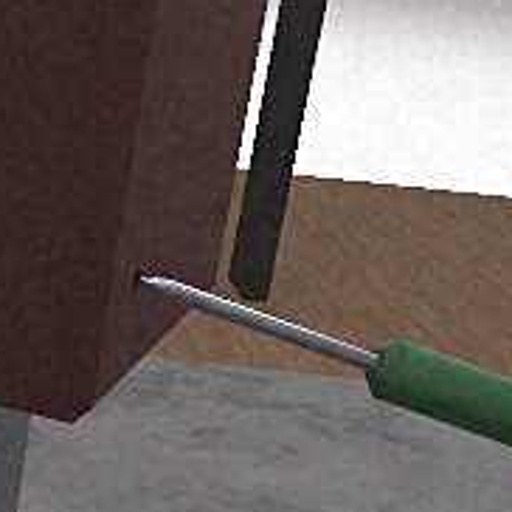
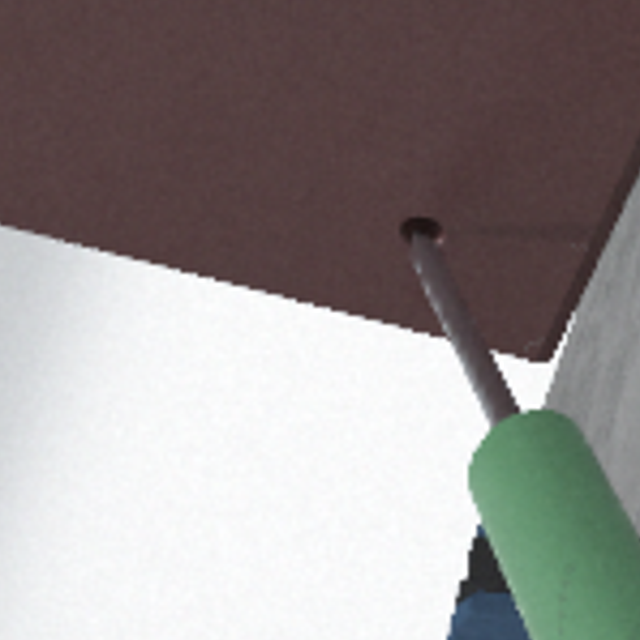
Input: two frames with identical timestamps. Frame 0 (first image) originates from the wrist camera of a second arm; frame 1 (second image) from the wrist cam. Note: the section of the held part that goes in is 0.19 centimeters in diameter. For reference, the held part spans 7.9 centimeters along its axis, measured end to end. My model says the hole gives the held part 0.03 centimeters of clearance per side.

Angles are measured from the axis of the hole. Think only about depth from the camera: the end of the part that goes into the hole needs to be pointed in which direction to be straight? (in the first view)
Away from the camera
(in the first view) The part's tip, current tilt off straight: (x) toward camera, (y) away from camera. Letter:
x
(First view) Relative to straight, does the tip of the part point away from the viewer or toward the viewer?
toward
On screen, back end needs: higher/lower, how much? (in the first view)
Higher, 8°
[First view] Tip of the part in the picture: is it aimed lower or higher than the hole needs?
higher
